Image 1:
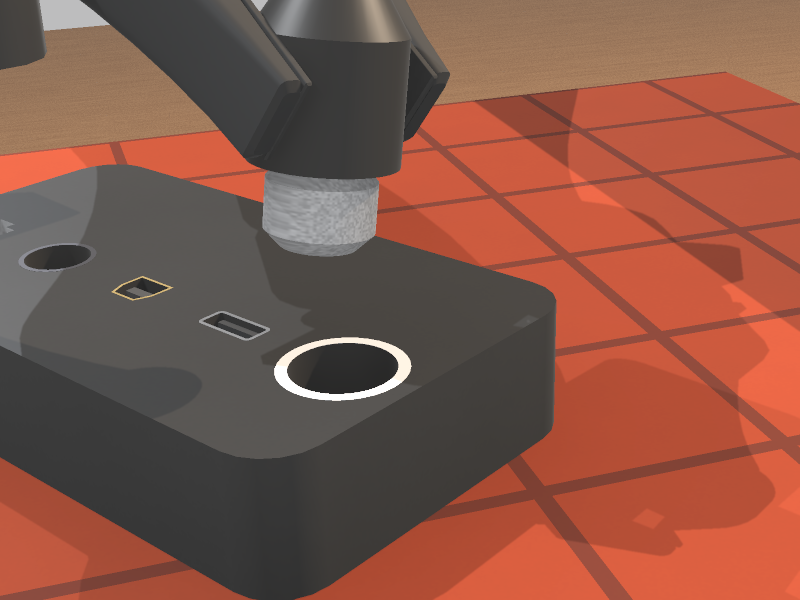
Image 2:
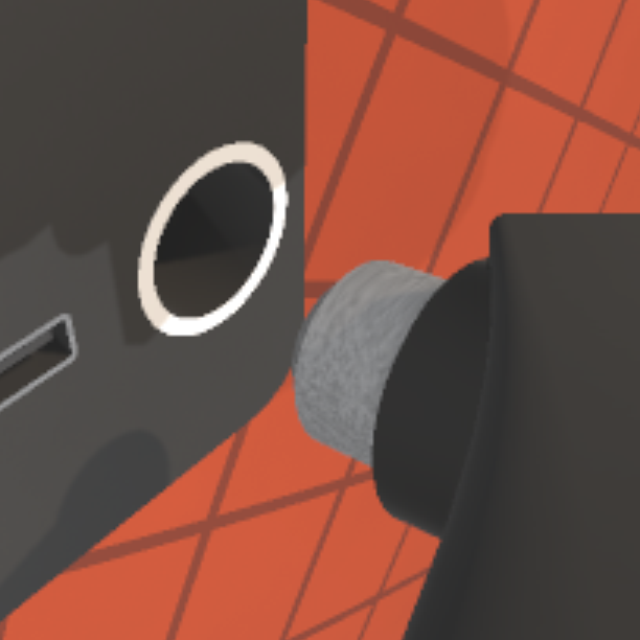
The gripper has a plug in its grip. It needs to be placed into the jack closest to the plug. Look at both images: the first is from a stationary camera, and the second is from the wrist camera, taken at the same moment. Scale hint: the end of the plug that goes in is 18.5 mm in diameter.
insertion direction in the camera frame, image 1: [0.03, 0.91, 0.41]
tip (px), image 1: [318, 245]
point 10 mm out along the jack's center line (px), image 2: [283, 279]
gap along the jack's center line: 21 mm
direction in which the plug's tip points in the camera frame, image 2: [-0.83, -0.25, 0.50]
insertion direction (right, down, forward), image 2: [-0.82, -0.39, 0.42]
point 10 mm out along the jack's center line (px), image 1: [339, 313]
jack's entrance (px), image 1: [342, 367]
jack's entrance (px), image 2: [216, 241]
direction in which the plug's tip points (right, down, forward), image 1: [-0.08, 0.95, 0.30]
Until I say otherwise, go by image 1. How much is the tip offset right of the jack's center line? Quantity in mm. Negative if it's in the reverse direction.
-3
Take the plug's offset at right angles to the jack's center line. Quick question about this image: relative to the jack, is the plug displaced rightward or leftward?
It's displaced leftward.
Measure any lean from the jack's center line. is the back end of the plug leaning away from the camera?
yes
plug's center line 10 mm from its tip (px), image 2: [421, 378]
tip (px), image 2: [336, 344]
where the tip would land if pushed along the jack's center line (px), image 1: [325, 359]
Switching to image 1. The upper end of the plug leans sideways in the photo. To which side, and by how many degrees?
Right, 6.7°
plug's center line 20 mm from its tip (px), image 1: [325, 124]
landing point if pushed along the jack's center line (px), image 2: [186, 257]
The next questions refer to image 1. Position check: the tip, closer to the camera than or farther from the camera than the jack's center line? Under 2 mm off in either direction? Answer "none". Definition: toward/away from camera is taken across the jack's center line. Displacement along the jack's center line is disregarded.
farther
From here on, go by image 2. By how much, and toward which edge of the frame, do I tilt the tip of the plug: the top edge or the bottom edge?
6.3° toward the top edge
